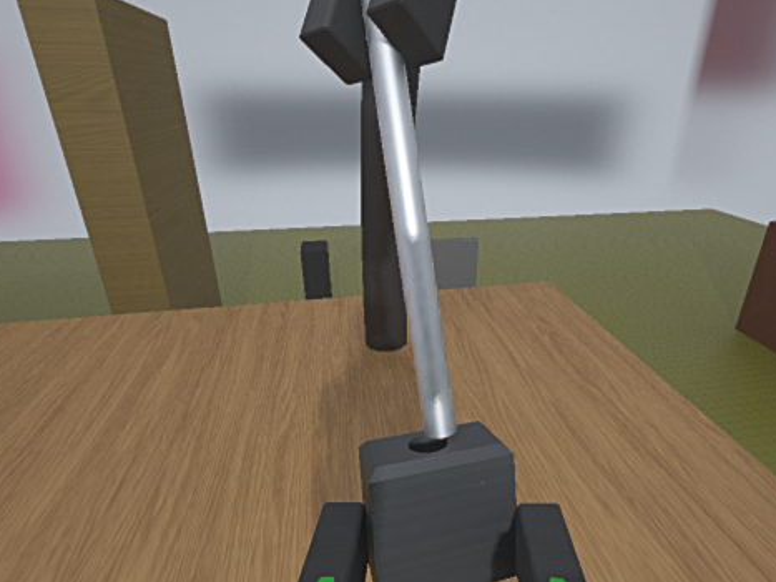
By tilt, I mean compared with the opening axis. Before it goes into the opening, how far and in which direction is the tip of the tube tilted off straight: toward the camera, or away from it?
3° toward the camera
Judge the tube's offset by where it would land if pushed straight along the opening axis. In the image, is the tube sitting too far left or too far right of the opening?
Right
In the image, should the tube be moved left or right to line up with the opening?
Left
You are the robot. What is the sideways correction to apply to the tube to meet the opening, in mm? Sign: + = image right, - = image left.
-3.4 mm
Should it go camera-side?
Yes.
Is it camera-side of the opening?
No.
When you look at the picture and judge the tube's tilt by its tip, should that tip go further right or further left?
The tip should go further left.
